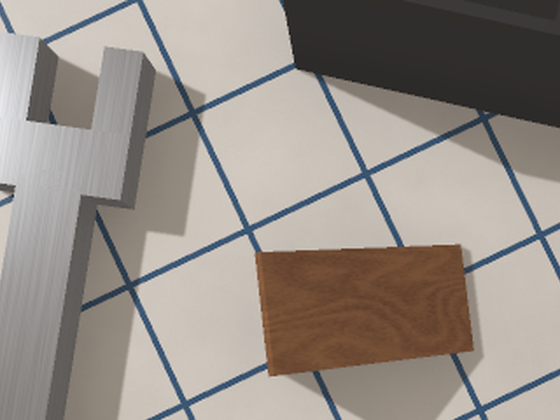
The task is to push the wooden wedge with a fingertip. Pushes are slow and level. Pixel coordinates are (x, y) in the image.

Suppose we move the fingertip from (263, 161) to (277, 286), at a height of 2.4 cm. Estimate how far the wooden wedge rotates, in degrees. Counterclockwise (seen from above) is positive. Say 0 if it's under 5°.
21

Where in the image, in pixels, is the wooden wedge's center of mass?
(343, 310)

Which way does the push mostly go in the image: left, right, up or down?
down
